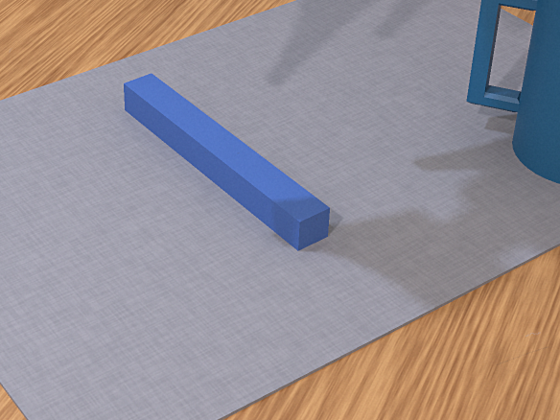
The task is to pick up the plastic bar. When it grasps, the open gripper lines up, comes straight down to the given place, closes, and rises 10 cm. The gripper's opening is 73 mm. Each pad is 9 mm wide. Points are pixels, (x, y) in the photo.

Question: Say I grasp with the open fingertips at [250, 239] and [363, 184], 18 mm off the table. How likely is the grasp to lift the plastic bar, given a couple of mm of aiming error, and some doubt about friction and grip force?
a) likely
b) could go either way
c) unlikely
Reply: b
